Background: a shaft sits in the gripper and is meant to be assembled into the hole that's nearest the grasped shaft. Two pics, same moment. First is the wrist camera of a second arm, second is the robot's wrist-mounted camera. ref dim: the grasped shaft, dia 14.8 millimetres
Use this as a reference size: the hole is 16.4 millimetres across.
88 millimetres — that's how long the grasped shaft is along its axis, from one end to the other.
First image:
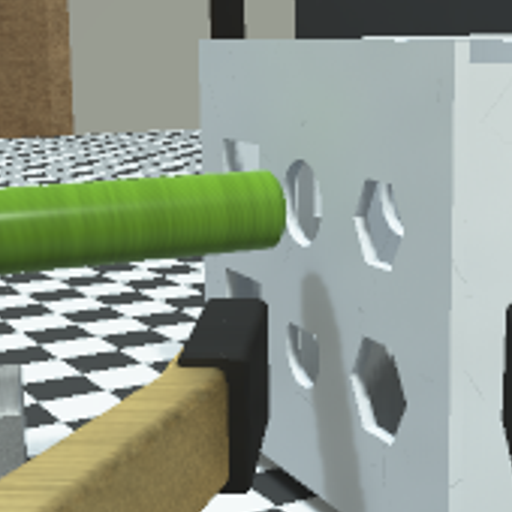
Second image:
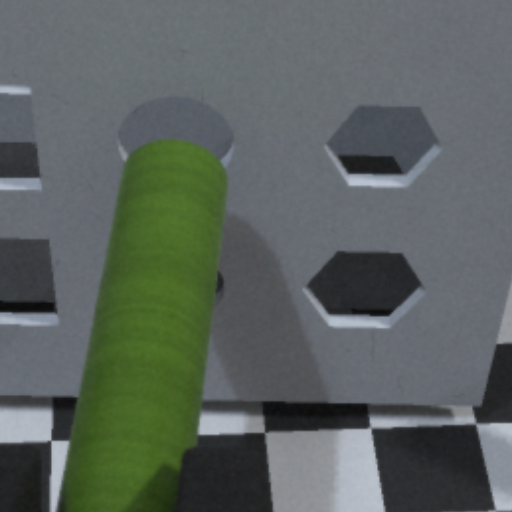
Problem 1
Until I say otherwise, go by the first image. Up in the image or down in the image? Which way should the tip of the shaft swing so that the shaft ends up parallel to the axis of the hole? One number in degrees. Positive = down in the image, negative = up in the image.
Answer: 0

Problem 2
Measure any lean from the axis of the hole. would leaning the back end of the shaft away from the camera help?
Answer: no

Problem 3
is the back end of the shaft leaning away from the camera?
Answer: yes

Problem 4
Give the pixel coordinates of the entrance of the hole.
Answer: (301, 202)

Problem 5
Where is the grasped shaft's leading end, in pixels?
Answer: (274, 208)

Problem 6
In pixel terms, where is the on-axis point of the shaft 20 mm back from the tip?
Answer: (171, 217)

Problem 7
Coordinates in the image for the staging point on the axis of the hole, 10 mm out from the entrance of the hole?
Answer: (253, 206)

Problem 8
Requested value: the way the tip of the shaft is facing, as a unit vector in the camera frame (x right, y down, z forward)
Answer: [0.90, -0.09, 0.42]

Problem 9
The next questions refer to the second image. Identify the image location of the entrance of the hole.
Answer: (176, 143)

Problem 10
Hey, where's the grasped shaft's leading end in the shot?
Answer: (176, 174)

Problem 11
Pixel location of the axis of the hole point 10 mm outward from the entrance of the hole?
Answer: (173, 191)

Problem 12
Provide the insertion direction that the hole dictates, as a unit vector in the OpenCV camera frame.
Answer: [0.03, -0.76, 0.65]

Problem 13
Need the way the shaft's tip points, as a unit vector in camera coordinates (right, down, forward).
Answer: [0.09, -0.77, 0.63]

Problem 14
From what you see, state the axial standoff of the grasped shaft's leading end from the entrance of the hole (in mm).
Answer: 5.7

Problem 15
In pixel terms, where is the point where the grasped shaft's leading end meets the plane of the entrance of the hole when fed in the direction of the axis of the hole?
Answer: (177, 147)

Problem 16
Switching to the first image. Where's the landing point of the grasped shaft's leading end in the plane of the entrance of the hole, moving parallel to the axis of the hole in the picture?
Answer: (302, 206)

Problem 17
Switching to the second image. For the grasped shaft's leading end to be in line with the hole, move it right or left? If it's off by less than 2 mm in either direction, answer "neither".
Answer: neither
